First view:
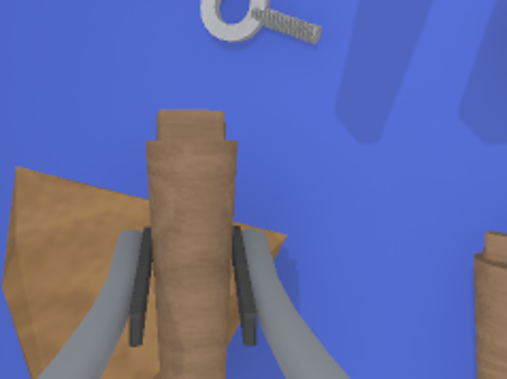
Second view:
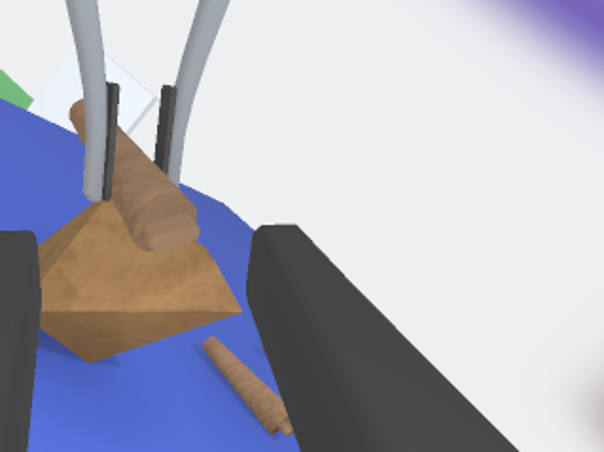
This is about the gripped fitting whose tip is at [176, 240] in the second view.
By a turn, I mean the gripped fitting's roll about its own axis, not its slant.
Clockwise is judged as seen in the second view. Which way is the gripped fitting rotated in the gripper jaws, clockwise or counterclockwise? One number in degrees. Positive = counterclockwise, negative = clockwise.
18
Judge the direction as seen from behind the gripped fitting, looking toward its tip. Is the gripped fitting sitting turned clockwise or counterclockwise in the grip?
clockwise
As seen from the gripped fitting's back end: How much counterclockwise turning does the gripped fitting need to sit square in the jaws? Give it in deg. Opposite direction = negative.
18
